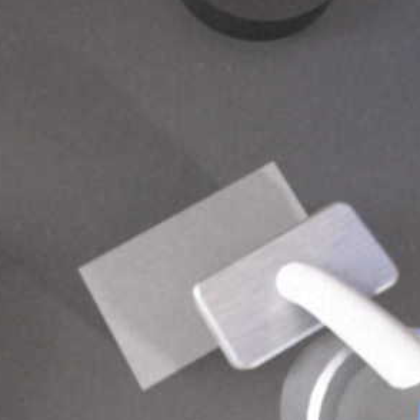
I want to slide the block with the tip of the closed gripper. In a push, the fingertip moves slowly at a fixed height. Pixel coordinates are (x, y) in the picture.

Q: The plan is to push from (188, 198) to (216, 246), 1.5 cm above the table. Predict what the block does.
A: It slides, and turns clockwise by about 20° (seen from above).
